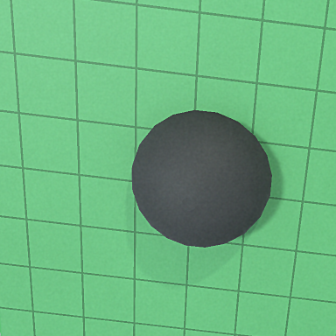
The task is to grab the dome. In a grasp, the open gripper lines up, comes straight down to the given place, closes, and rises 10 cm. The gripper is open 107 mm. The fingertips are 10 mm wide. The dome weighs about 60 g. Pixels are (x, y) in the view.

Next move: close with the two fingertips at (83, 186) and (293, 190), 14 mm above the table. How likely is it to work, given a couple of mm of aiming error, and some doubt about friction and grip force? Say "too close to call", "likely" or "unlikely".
too close to call
